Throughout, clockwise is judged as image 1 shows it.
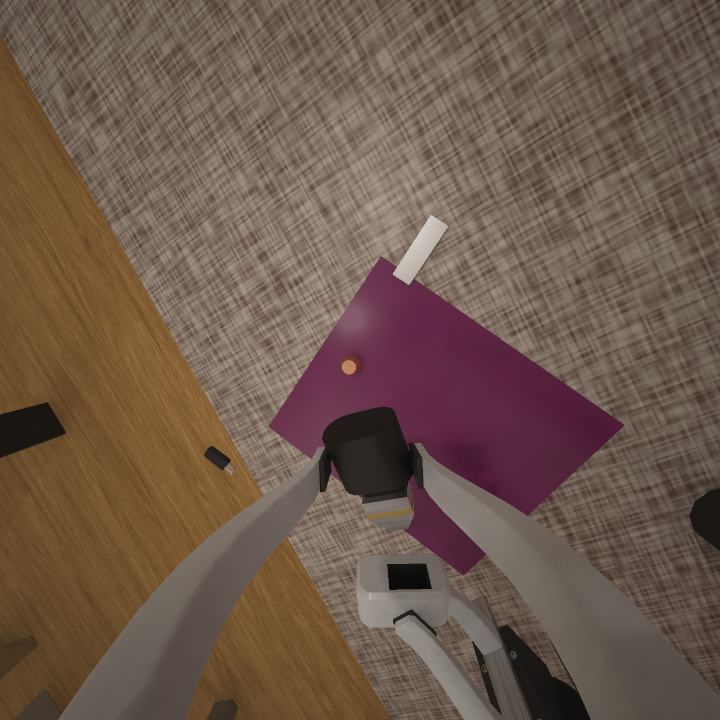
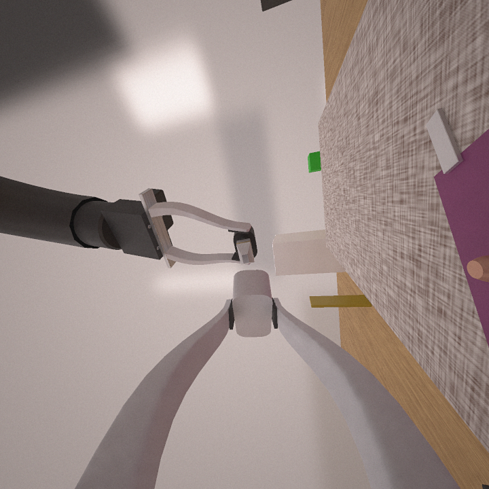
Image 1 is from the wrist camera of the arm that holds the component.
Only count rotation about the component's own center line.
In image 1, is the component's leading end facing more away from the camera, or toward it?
away

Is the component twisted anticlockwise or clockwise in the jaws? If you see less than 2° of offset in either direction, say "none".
clockwise
